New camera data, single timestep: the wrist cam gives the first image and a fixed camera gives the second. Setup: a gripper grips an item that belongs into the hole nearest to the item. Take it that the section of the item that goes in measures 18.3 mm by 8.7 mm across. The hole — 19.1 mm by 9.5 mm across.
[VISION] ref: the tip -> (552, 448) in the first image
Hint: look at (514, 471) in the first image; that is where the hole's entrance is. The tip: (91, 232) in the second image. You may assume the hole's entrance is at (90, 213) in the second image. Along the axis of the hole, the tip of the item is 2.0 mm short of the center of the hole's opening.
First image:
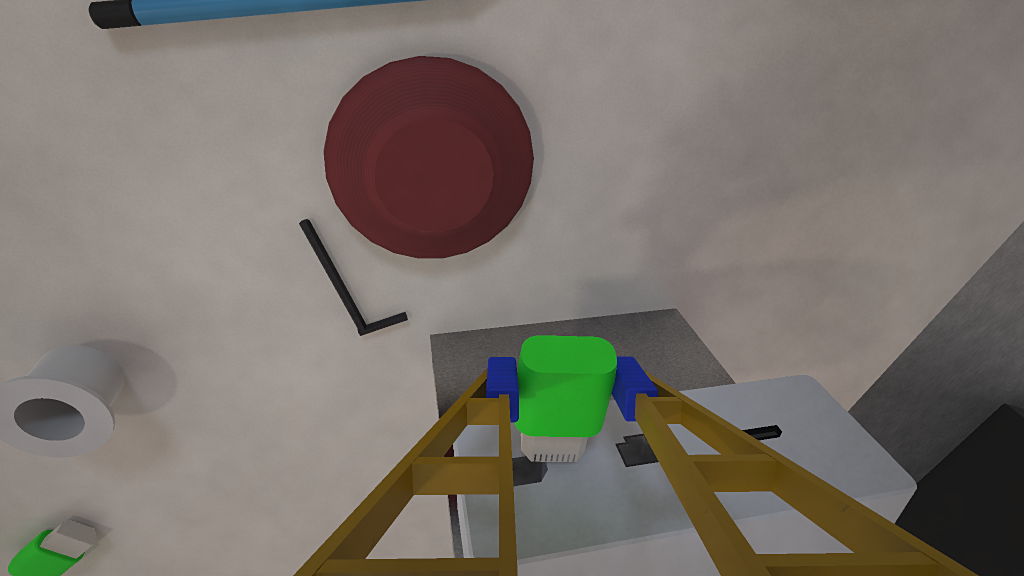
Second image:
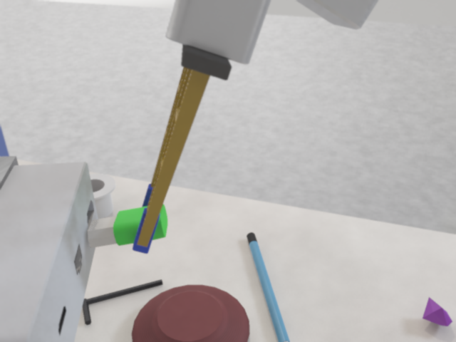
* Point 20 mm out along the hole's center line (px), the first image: (515, 421)
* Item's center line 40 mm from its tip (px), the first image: (569, 353)
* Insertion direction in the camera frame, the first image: [-0.01, 0.84, 0.54]
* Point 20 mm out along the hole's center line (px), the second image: (126, 211)
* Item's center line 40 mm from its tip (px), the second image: (164, 220)
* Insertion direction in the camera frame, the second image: [-1.00, 0.06, -0.06]
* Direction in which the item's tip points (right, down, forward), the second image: [-0.99, 0.17, 0.02]
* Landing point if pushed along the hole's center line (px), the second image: (88, 232)
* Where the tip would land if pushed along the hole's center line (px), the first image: (552, 453)
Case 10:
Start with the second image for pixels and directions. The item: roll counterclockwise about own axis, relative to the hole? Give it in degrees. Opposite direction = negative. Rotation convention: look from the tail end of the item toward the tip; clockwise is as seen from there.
-10
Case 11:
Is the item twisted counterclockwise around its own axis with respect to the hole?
No
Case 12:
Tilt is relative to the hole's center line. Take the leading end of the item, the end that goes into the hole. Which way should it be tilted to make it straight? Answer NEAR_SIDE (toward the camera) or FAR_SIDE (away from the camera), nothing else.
NEAR_SIDE
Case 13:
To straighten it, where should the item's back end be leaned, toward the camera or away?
It should be leaned away from the camera.
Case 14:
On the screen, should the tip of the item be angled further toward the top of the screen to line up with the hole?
Yes
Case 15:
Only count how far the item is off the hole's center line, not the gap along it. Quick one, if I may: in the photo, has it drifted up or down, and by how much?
Down, 10.6 mm
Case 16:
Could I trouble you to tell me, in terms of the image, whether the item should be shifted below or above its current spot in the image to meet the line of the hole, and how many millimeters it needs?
Above, 10.6 mm
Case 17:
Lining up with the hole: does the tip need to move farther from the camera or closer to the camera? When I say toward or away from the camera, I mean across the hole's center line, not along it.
Farther
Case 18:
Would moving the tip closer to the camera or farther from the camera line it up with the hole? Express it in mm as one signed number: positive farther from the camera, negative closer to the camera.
7.3
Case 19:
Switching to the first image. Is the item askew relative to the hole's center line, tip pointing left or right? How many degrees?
Left, 3°
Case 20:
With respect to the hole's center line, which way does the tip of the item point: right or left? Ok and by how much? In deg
Left, 3°
